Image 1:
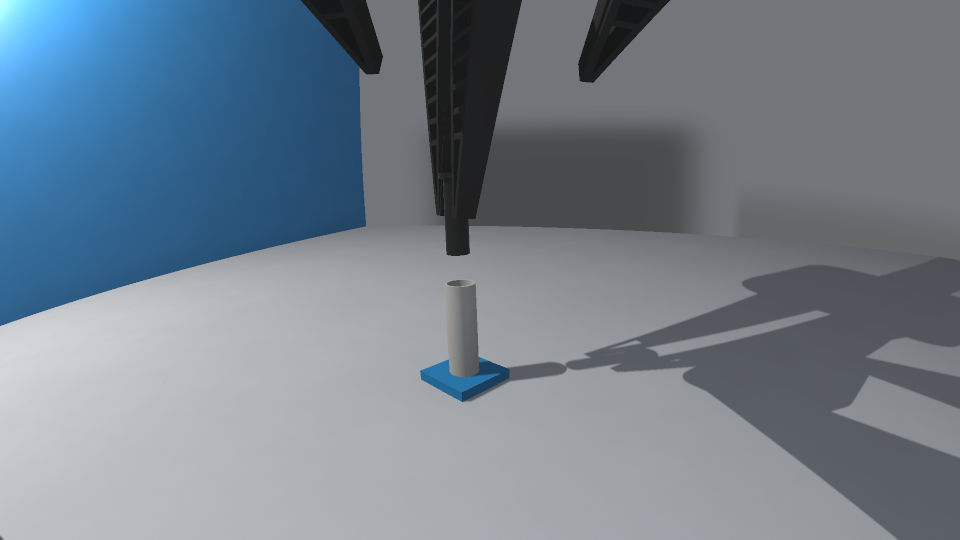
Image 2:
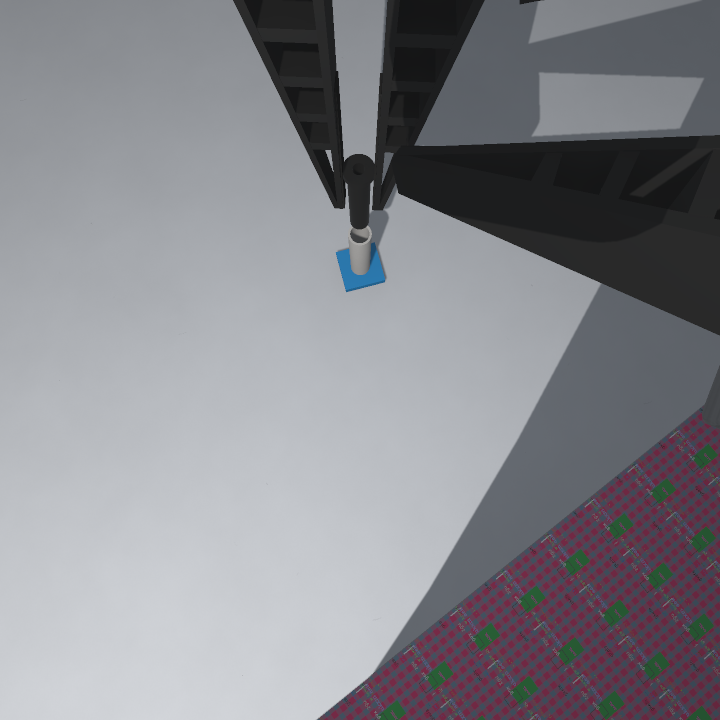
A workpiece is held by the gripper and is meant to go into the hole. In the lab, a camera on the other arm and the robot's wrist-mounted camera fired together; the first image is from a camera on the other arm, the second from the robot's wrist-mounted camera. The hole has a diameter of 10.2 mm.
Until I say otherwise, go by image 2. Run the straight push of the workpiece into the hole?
Yes. It's lined up and straight, so guide it straight in.
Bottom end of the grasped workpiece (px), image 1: (458, 253)
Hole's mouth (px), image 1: (459, 283)
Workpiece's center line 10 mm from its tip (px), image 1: (457, 228)
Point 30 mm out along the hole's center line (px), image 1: (456, 207)
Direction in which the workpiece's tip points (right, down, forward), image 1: [0.03, 0.97, 0.24]
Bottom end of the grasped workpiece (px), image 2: (359, 220)
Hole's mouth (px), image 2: (359, 234)
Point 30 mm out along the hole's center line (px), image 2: (359, 194)
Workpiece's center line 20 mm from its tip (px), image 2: (359, 191)
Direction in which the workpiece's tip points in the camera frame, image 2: [0.01, 0.10, 0.99]
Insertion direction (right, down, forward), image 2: [0.01, 0.10, 1.00]
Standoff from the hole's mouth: 11.9 mm
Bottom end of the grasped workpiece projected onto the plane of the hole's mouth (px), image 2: (359, 234)
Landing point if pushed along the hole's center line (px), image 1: (459, 283)

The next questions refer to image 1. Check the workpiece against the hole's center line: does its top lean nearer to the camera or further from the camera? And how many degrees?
0 degrees
